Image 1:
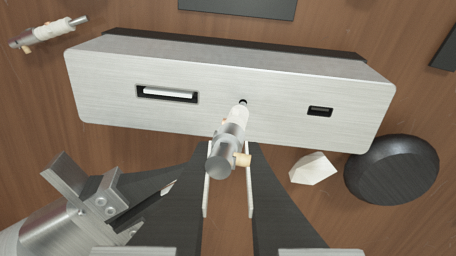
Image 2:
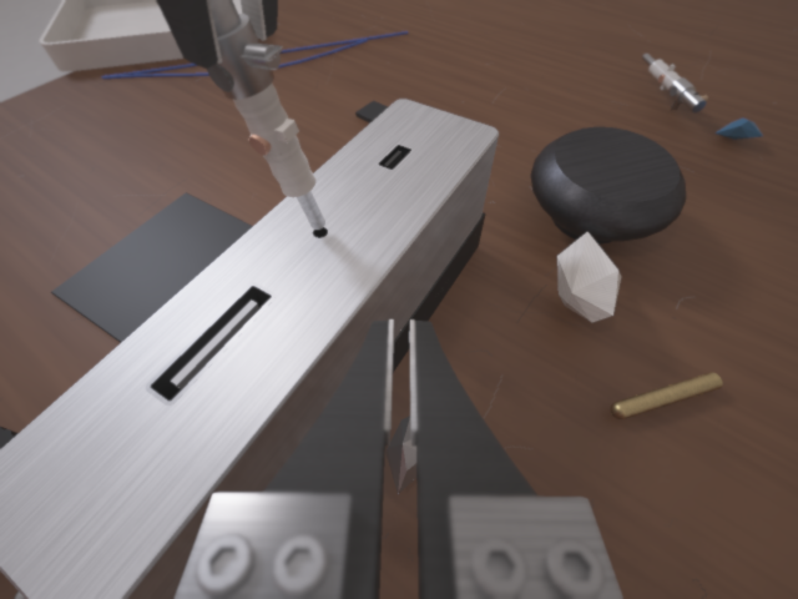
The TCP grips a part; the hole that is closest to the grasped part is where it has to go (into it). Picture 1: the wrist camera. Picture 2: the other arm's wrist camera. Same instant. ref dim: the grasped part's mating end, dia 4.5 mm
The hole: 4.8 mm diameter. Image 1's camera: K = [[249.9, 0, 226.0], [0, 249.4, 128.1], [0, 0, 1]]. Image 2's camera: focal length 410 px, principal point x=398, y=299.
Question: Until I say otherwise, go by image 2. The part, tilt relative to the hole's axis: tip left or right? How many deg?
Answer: 10.2° right

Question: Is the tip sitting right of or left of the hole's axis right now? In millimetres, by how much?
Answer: 0.1 mm right
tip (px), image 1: x=242, y=105
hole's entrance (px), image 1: x=242, y=102
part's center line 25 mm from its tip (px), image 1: x=236, y=120
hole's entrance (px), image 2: x=320, y=232
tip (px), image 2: x=318, y=224
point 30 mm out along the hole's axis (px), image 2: x=299, y=145
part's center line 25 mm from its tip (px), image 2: x=283, y=153
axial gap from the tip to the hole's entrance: 3.3 mm
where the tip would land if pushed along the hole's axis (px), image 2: x=320, y=232
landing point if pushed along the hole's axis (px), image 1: x=242, y=102
